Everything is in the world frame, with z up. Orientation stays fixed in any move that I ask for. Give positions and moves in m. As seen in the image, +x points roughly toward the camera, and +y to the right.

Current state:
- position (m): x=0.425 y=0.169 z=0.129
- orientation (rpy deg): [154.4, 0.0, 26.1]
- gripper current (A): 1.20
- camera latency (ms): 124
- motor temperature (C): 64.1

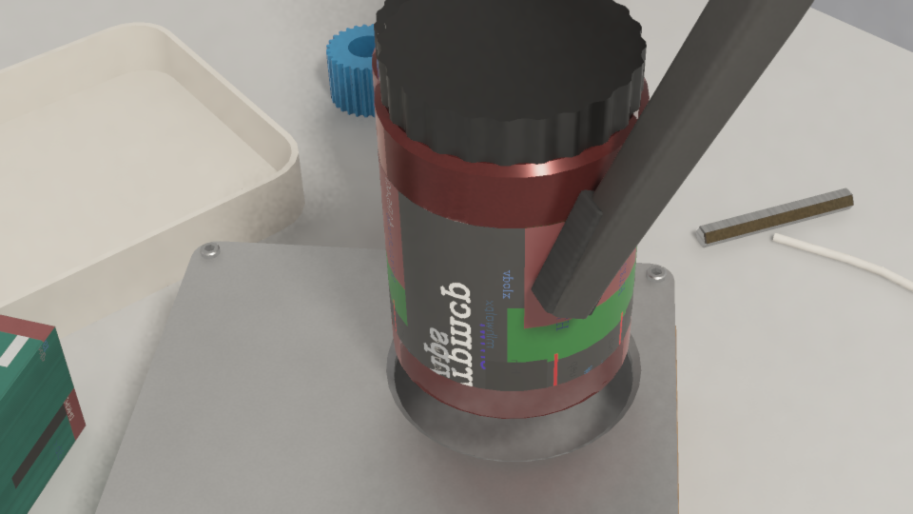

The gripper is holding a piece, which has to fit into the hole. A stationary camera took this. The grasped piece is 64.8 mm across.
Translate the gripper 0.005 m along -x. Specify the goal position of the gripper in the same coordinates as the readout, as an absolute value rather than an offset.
x=0.420 y=0.169 z=0.129
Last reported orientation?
[154.4, 0.0, 26.1]
